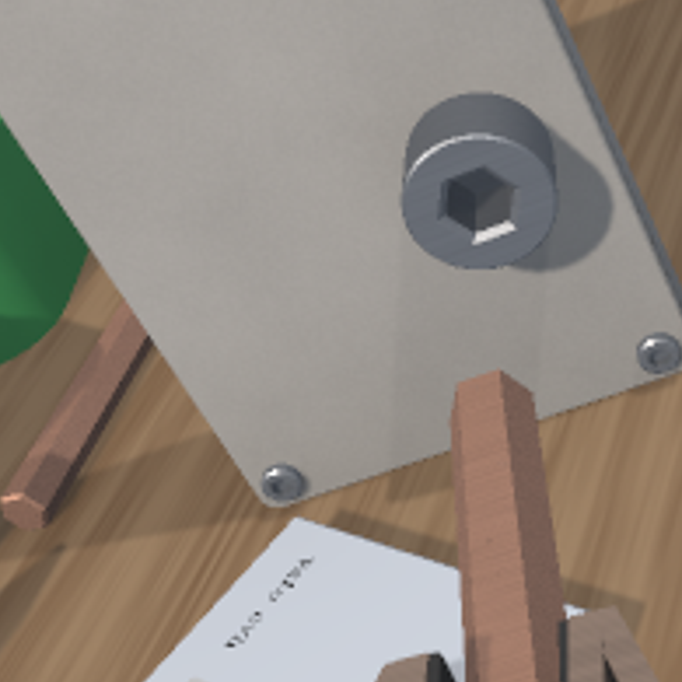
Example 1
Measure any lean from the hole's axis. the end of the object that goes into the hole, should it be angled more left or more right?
right
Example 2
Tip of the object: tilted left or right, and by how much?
Left by 3°
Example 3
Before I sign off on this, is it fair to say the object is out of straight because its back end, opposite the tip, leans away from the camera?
No
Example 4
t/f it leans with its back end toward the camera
true
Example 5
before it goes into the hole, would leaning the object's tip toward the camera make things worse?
no
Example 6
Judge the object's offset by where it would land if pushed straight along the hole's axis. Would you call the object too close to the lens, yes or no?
No
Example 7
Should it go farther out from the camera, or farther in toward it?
Farther in toward the camera, 1 mm.
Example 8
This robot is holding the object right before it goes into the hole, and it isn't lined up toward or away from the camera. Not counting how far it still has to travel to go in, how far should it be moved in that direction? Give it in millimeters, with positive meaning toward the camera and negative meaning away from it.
+1 mm
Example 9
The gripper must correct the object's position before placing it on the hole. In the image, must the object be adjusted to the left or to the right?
To the left
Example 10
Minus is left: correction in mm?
-2 mm
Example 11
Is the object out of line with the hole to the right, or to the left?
right
